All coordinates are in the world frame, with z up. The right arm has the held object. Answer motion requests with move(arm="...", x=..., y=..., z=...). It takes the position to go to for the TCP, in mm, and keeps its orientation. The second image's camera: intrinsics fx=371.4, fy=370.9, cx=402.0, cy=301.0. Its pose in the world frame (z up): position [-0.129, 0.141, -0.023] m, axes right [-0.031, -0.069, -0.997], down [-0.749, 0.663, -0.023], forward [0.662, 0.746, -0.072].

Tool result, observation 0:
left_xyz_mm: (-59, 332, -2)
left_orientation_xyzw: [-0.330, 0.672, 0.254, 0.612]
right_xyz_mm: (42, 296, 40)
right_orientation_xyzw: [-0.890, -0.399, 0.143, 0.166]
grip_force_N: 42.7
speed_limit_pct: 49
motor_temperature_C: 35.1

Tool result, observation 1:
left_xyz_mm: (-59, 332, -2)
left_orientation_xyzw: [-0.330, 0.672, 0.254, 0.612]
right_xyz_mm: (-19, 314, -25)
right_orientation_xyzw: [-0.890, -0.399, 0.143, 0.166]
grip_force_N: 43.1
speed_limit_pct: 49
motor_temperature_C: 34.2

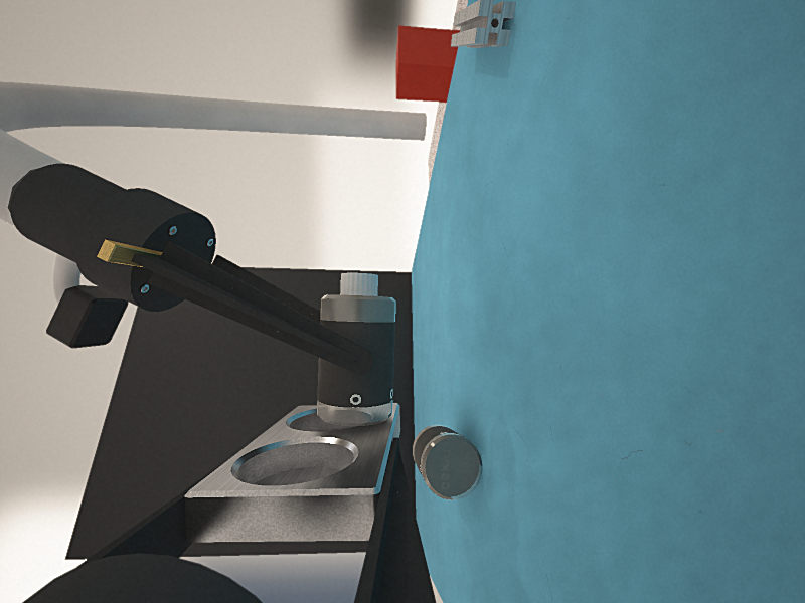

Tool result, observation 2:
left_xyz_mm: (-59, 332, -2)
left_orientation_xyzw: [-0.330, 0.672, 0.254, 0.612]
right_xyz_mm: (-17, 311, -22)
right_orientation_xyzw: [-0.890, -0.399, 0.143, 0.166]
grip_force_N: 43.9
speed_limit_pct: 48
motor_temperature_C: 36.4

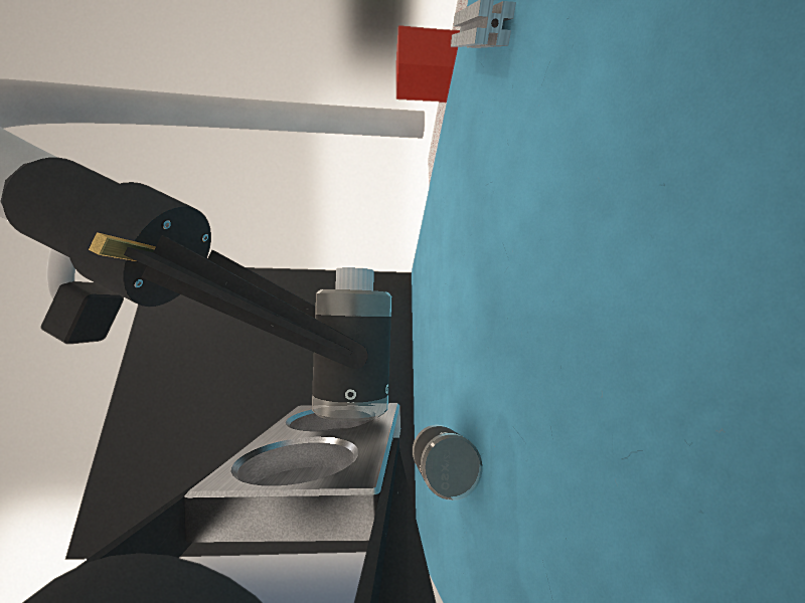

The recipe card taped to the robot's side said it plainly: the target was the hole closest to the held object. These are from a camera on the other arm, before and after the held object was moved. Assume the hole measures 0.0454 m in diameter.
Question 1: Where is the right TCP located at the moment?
(-17, 311, -22)

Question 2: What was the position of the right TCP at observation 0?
(42, 296, 40)
